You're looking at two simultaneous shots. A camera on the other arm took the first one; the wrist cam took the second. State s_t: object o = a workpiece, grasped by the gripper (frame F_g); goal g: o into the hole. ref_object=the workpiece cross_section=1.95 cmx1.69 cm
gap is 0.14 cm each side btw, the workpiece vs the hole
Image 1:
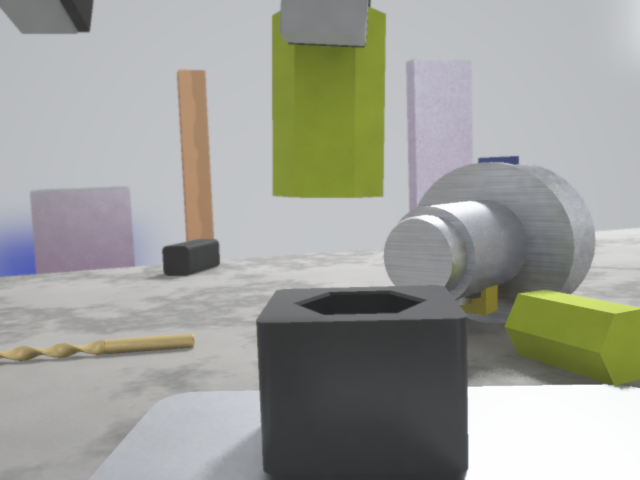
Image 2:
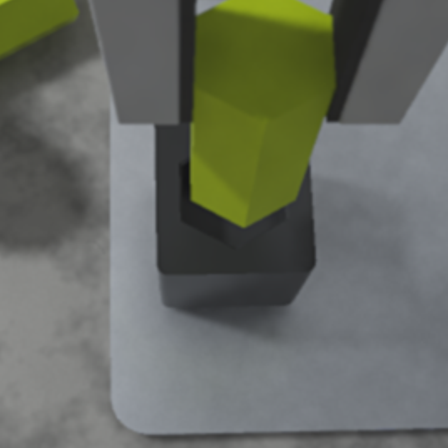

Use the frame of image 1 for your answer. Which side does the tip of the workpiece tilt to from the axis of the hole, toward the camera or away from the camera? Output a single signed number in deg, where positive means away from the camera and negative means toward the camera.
0
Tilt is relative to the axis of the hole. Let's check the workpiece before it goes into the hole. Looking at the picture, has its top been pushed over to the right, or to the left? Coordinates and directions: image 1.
Right
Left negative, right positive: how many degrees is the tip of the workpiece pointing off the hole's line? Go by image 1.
-2°
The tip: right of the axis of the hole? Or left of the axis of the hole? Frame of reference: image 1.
left
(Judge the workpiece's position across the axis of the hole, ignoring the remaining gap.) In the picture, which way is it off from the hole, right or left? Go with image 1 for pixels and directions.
left
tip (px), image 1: (327, 196)
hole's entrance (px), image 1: (360, 301)
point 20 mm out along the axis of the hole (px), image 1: (356, 188)
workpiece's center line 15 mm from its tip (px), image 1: (328, 109)
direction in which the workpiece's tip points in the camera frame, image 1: [0.00, 1.00, 0.10]
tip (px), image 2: (242, 172)
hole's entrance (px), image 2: (233, 190)
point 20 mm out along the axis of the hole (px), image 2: (242, 140)
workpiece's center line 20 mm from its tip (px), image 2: (254, 102)
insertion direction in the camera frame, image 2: [0.00, 0.20, 0.98]
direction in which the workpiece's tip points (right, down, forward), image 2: [0.01, 0.23, 0.97]
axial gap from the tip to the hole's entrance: 18.9 mm
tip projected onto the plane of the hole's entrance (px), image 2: (234, 215)
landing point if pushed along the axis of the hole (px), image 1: (331, 302)
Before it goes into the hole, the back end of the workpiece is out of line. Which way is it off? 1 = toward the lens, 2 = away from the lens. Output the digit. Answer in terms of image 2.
2
